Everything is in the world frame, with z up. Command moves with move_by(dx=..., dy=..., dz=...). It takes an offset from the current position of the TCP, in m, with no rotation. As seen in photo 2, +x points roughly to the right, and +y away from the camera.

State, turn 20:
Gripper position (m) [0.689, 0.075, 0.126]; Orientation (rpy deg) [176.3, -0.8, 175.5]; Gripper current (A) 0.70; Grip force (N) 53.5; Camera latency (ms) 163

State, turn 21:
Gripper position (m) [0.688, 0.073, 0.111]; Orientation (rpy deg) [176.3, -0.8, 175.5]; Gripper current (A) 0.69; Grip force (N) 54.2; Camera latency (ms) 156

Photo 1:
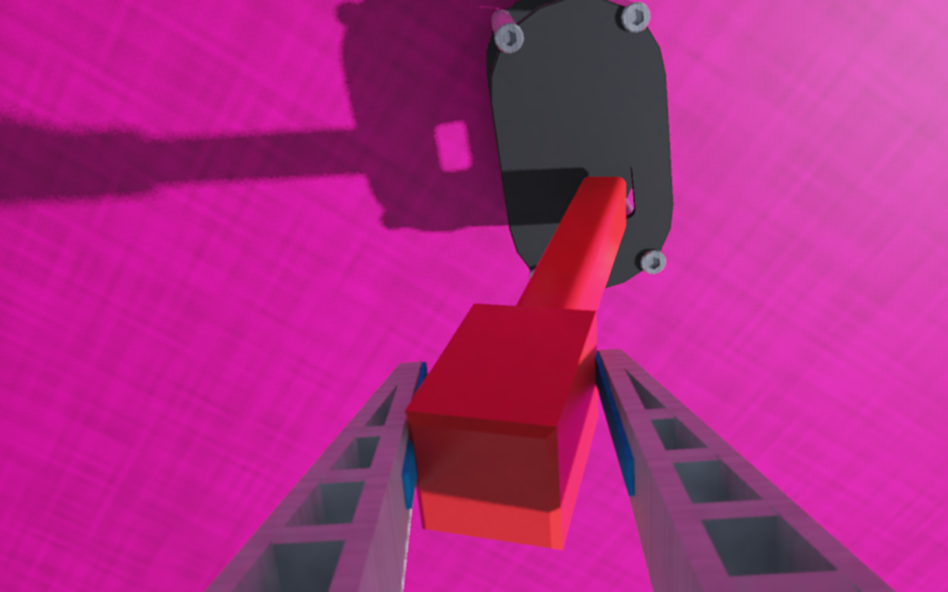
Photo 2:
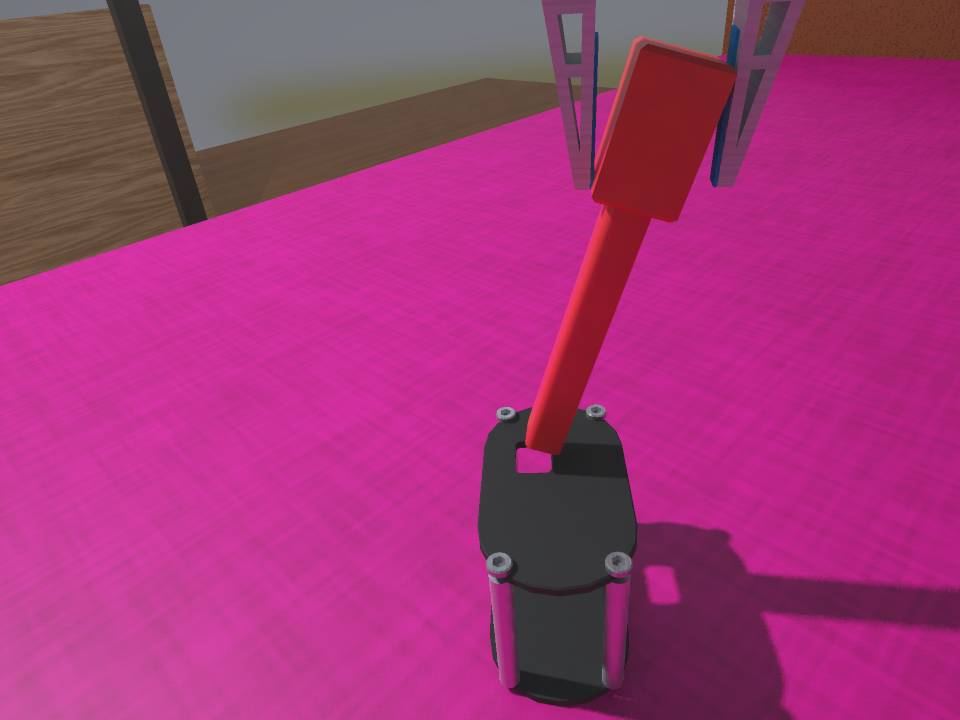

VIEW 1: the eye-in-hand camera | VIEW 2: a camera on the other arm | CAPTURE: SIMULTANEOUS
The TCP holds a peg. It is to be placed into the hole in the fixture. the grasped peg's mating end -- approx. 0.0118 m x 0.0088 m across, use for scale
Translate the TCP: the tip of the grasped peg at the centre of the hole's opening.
move_by(dx=-0.003, dy=0.000, dz=-0.006)
